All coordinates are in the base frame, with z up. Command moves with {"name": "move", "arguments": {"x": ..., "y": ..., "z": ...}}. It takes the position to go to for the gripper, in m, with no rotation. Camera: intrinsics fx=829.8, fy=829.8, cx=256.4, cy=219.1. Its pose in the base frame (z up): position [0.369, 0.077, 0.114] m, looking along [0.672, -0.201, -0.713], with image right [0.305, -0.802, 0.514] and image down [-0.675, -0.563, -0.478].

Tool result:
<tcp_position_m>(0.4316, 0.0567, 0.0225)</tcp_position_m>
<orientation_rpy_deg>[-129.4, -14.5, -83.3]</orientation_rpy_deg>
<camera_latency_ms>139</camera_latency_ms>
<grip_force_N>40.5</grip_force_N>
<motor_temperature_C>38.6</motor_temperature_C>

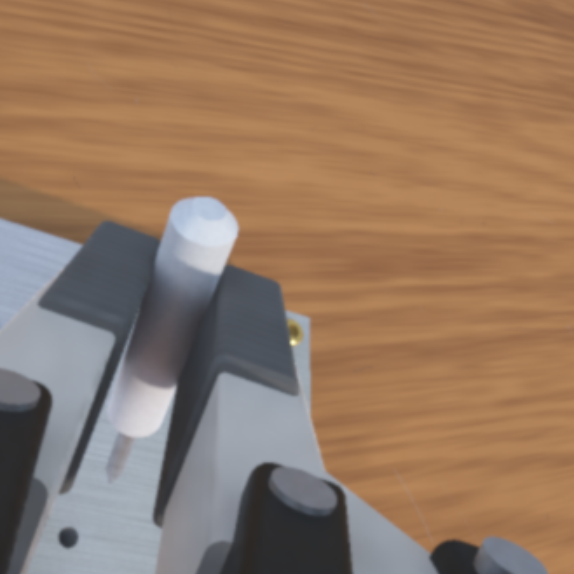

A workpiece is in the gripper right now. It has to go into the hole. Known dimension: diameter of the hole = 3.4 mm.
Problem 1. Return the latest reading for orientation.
[-129.4, -14.5, -83.3]

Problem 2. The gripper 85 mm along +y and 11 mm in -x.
{"name": "move", "arguments": {"x": 0.4206, "y": 0.1417, "z": 0.0225}}

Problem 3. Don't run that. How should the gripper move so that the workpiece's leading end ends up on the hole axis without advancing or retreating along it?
{"name": "move", "arguments": {"x": 0.4245, "y": 0.0567, "z": 0.0225}}
